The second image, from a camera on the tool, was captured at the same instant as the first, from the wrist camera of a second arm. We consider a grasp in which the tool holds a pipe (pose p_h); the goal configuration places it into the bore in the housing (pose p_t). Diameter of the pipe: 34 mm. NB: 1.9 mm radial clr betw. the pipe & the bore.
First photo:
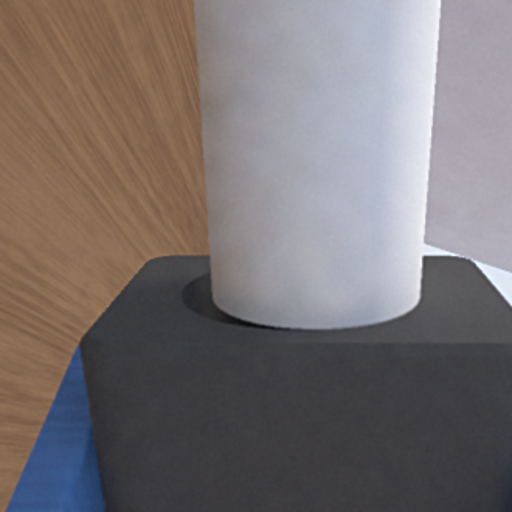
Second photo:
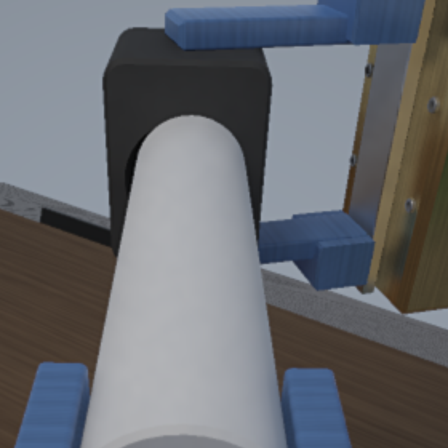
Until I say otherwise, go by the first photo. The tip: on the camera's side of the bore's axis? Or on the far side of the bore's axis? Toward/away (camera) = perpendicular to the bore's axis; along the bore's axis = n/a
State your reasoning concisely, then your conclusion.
The first photo: tip at (315, 292), bore at (294, 289)
The second photo: tip at (190, 171), bore at (184, 182)
Let g be the gap along the axis, d the offset away from the first photo's camera, and s the offset to the right in the first photo
s ≈ 3.6 mm
In the first photo it looks -0.5 mm out along the axis: 0.95 g + 0.3 d - 0.01 s = -0.5
In the second photo it looks 1.8 mm across the axis (right is positive): -1.0 d - 0.03 s = 1.8
Solving: g = 0.1 mm, d = -1.9 mm
So: camera's side
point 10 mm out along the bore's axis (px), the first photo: (293, 230)
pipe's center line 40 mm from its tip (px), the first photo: (316, 19)
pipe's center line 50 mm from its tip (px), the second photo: (189, 244)
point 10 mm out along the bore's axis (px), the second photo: (183, 194)
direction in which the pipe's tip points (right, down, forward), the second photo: [0.01, -0.62, 0.79]
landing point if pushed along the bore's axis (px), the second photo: (190, 171)
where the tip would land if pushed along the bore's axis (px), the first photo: (315, 293)
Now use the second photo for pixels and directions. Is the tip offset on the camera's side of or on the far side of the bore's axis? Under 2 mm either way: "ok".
camera's side
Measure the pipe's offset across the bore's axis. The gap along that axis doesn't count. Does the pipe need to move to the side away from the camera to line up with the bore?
Yes
